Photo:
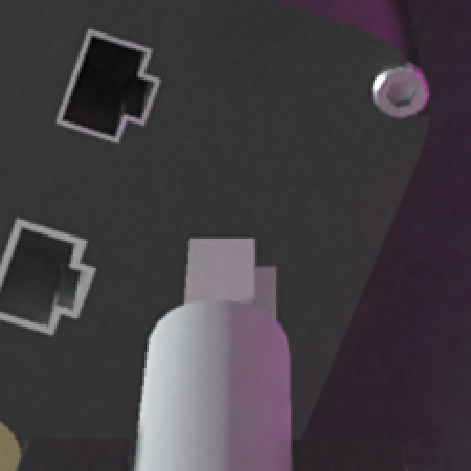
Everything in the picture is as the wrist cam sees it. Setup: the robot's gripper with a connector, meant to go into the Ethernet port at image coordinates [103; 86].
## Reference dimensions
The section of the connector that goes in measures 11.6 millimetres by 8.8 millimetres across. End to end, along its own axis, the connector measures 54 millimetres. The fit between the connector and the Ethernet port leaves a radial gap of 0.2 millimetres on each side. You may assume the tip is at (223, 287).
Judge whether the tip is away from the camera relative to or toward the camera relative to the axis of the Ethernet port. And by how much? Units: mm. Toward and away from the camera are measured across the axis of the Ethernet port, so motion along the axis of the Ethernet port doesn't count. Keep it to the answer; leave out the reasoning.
Away, 5.4 mm
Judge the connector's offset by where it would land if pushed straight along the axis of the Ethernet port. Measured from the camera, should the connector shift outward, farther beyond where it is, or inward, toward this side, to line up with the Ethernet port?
Inward
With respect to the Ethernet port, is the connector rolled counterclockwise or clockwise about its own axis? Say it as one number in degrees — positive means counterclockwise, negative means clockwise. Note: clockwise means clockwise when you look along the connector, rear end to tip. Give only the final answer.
+19.7
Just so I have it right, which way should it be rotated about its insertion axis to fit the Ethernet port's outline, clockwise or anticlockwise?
Clockwise
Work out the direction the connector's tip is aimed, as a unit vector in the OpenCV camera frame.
[0.00, -0.29, 0.96]
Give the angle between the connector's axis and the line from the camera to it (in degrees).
30.2°
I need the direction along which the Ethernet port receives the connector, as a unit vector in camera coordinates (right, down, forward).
[0.00, -0.29, 0.96]
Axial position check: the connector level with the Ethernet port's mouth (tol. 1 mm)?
No
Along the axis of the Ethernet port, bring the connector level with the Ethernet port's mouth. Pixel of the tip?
(230, 143)
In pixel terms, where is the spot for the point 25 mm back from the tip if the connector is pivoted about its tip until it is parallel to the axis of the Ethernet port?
(215, 431)
